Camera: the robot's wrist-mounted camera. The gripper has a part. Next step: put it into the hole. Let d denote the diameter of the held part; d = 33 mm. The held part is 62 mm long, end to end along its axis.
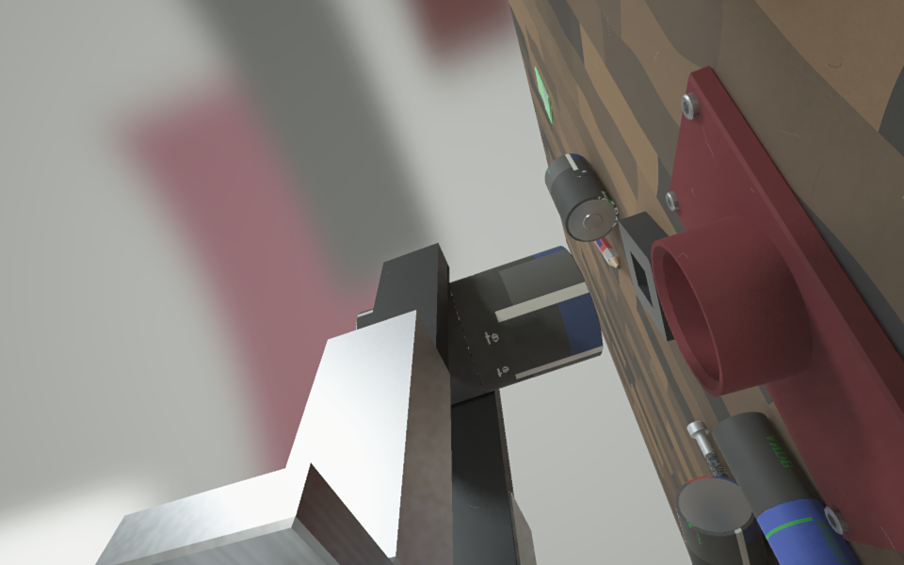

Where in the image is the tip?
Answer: [579, 300]
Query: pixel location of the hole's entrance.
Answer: [682, 317]
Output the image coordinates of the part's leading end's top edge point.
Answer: [559, 246]
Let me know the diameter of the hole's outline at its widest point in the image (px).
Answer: 139 px
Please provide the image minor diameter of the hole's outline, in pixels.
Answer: 31 px
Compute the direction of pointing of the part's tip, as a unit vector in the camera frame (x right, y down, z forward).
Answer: [0.95, -0.32, -0.03]
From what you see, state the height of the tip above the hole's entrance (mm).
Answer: 22.9 mm
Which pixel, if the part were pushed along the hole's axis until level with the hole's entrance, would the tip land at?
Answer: [660, 274]
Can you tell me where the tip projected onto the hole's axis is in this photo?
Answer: [596, 343]
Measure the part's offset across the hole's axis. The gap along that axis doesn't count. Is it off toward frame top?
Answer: Yes
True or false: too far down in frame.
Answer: False
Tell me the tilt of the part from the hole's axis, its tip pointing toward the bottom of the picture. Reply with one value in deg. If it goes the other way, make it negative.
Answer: -1
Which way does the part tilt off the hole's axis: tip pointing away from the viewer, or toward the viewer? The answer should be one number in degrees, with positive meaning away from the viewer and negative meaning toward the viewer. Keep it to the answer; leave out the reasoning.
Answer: 9
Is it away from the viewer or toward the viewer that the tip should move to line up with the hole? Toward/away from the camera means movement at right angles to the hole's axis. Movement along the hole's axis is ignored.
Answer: Toward
